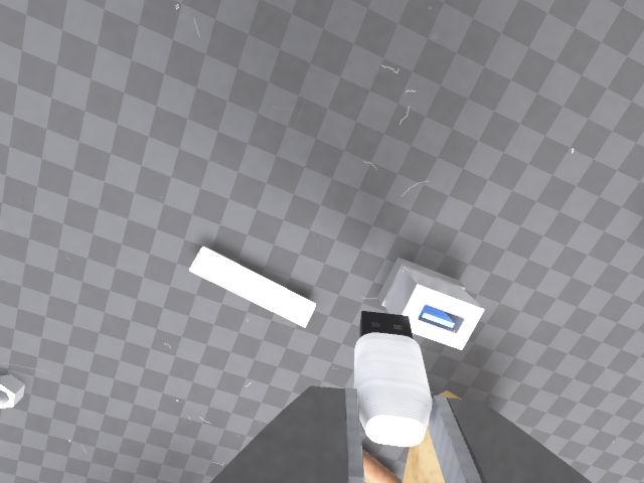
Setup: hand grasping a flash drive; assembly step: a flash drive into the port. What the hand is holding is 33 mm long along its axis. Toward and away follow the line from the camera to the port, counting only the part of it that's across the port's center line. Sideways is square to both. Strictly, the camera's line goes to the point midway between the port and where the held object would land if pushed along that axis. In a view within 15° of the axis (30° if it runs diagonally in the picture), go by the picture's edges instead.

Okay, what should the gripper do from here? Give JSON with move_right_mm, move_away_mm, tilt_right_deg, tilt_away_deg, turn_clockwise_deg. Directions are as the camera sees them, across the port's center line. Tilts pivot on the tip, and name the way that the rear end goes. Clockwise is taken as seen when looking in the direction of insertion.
{"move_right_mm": 12.8, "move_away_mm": 11.4, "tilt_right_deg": 11, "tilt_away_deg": -1, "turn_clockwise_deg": 18}
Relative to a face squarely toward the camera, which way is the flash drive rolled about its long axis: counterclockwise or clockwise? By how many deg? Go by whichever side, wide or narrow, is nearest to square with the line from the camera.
12° clockwise
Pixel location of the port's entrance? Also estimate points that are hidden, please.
[440, 318]
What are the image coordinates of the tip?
[384, 320]
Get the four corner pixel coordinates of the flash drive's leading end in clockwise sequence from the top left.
[361, 310], [409, 315], [406, 330], [359, 324]
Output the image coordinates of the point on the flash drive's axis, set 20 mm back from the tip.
[389, 376]
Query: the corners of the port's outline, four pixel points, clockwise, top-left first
[425, 304], [464, 318], [456, 333], [417, 319]
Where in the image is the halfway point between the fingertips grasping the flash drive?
[392, 407]
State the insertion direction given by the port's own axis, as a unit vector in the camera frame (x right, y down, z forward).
[-0.06, -0.27, 0.96]
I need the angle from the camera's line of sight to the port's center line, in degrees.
34
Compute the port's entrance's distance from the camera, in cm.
10.9 cm
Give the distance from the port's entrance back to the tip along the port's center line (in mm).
4.8
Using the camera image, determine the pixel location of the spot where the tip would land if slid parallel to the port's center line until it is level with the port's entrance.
[380, 311]
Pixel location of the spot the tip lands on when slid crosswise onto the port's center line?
[447, 327]
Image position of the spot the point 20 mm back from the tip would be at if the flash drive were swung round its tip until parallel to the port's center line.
[406, 366]
